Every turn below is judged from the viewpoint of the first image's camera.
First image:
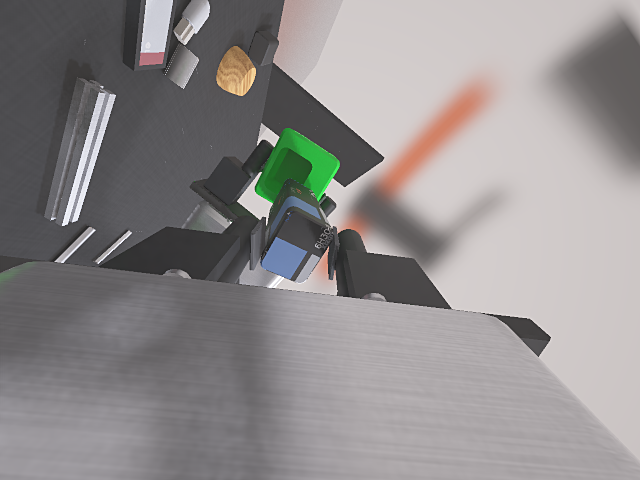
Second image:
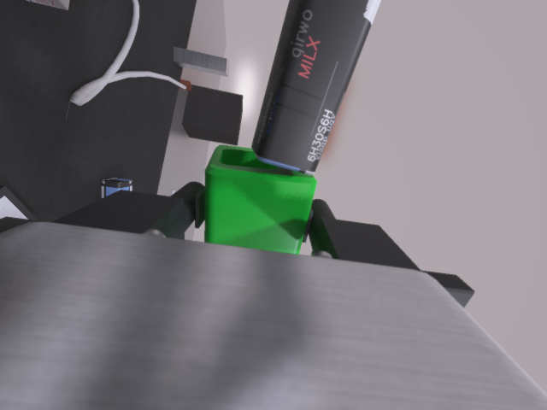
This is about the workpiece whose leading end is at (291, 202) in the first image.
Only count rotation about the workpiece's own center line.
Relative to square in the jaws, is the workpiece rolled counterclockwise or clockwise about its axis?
clockwise
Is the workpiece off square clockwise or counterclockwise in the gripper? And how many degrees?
clockwise, 23 degrees
